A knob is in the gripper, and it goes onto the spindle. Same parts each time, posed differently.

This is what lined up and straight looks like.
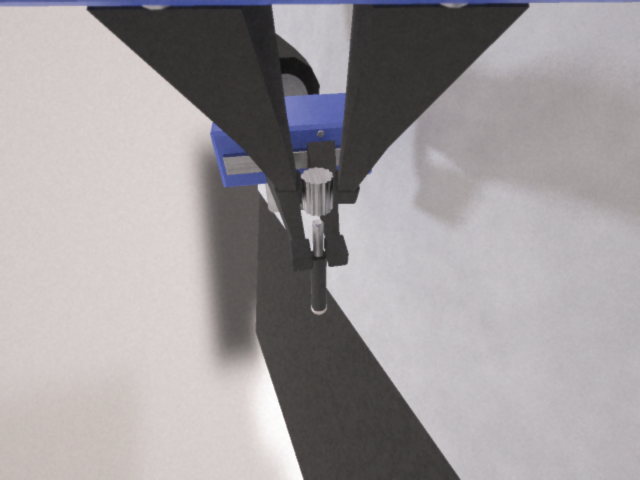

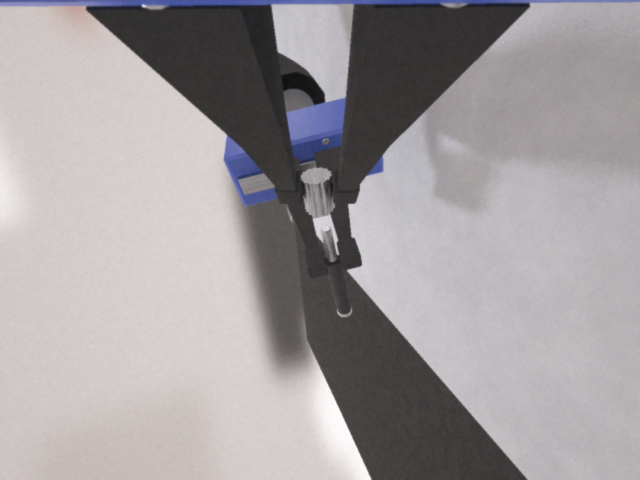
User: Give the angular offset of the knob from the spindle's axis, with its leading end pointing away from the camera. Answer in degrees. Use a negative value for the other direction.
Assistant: 1

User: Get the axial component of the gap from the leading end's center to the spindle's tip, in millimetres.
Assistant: 16

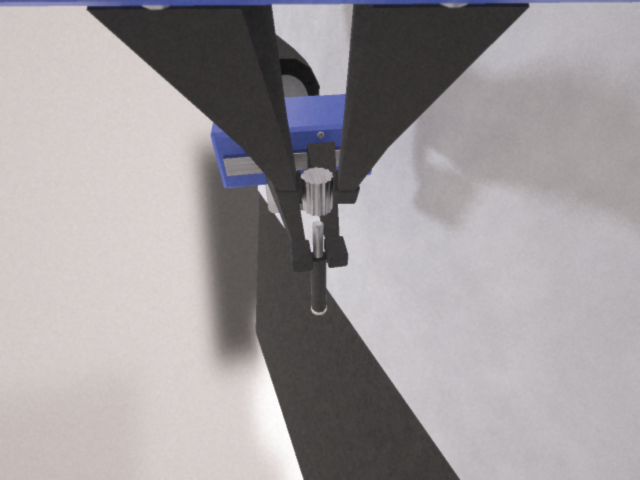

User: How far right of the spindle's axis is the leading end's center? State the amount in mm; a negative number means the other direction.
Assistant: 0

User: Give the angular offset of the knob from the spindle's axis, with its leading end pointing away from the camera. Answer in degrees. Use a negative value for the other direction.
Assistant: 0

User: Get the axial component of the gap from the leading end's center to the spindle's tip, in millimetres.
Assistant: 10

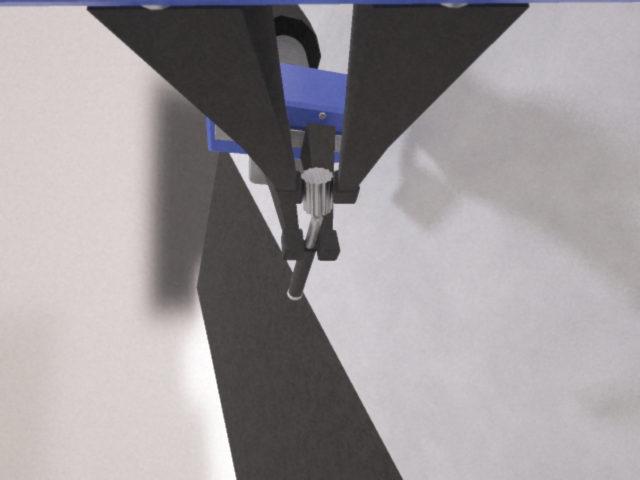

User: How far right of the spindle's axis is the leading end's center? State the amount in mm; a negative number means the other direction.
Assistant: -1

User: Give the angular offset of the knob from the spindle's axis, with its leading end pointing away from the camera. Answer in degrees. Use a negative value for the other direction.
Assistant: -4

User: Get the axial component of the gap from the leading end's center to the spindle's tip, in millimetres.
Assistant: 5

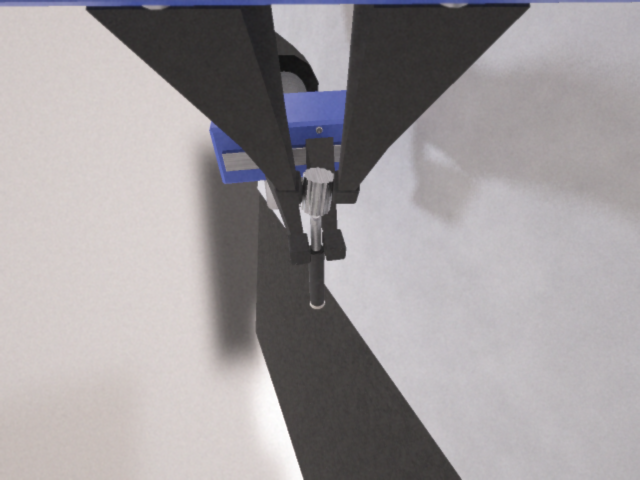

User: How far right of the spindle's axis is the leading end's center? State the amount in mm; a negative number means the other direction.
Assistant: 0

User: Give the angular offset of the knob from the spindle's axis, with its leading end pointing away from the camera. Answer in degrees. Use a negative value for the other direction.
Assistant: -2

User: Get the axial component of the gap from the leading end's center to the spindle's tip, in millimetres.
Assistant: 8

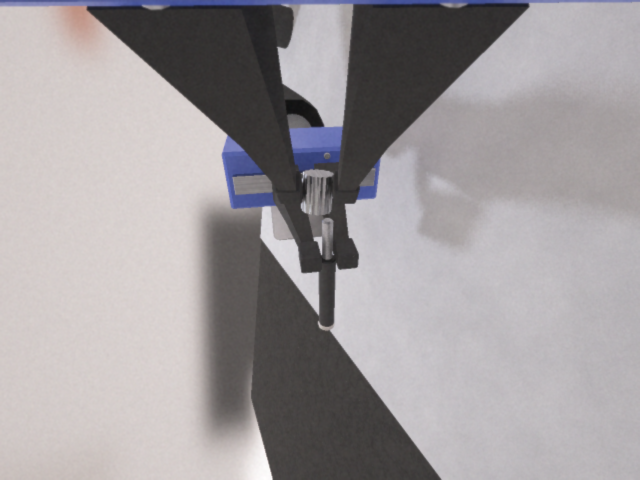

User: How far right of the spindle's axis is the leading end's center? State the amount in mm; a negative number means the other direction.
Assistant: -5

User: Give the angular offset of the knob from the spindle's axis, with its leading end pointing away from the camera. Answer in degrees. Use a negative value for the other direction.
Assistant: -6

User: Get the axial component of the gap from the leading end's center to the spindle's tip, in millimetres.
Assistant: 7

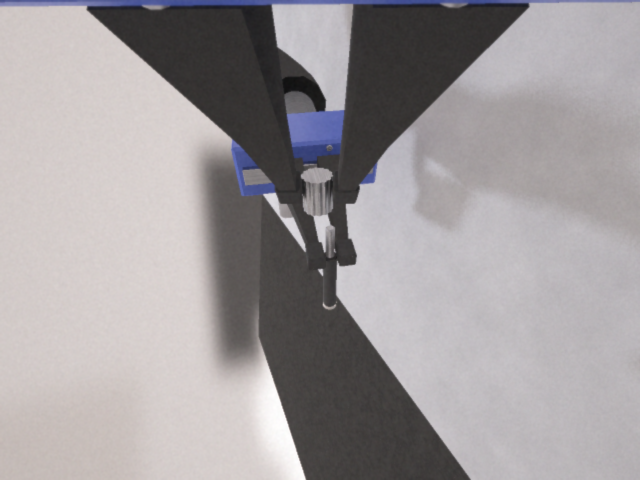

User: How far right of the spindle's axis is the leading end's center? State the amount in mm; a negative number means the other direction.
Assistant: -6

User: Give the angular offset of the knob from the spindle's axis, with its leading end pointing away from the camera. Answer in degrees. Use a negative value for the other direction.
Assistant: -1

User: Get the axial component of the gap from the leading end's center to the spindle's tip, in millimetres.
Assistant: 28

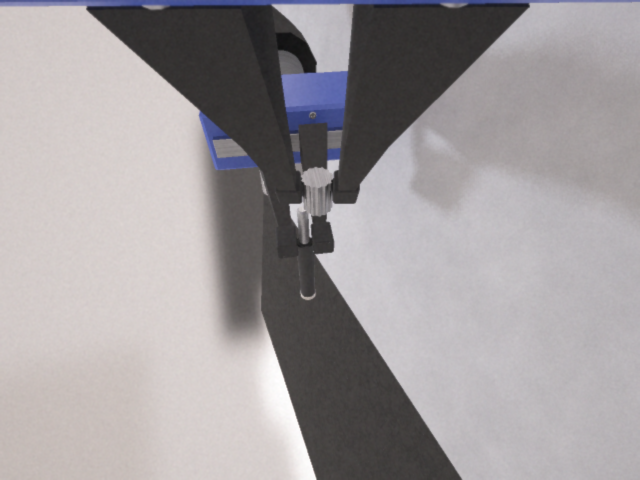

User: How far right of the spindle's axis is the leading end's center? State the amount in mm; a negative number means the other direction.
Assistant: 8

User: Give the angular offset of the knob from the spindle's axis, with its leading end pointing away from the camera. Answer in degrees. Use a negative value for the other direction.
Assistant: 4

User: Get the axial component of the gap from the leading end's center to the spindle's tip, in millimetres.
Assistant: 3
